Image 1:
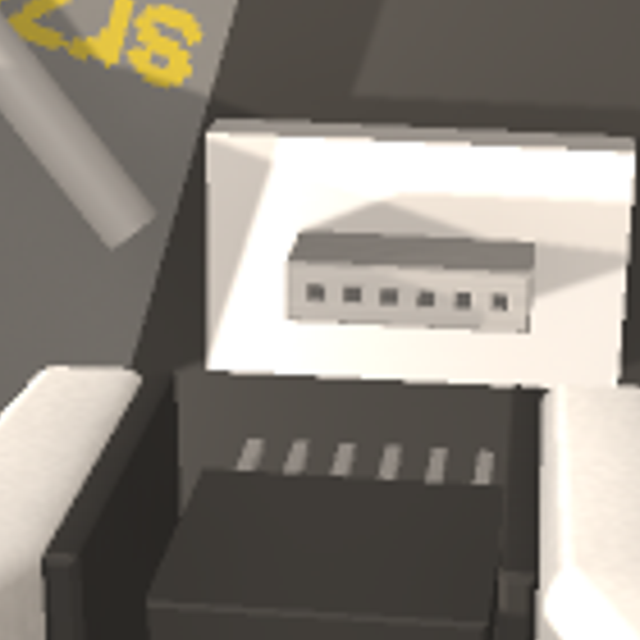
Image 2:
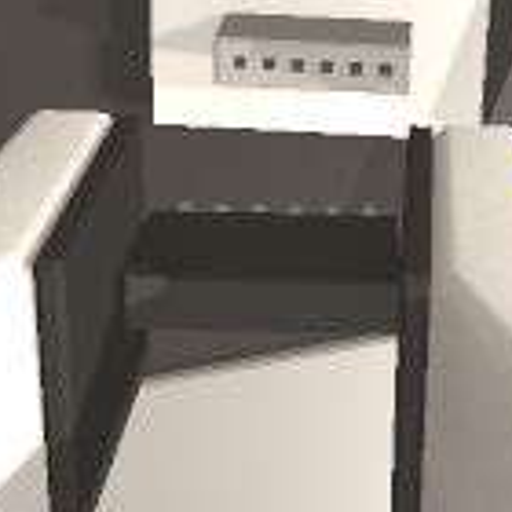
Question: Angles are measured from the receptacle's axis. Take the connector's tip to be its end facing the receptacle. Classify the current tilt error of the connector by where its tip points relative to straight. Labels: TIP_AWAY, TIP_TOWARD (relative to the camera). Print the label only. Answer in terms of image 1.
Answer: TIP_TOWARD
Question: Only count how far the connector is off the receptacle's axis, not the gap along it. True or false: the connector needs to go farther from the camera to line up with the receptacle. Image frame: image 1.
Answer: True
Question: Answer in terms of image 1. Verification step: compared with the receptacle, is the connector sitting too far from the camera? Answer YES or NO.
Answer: NO
